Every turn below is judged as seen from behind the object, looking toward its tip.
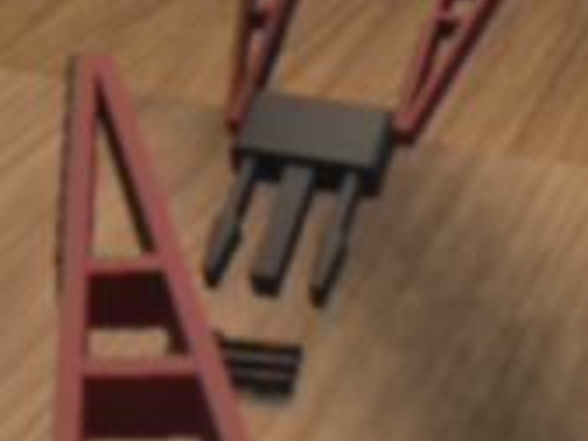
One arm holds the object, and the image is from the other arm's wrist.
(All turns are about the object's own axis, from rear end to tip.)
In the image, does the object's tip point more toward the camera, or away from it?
toward
